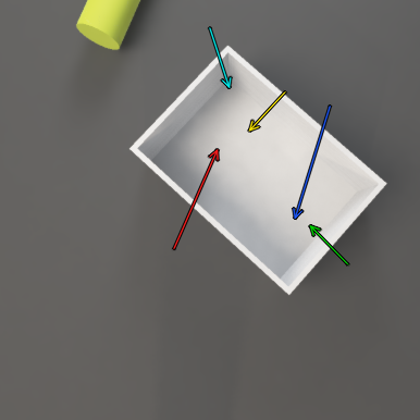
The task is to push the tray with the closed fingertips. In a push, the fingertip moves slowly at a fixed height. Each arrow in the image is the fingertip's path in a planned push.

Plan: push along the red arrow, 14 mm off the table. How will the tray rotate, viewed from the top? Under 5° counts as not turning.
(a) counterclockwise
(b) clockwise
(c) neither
b
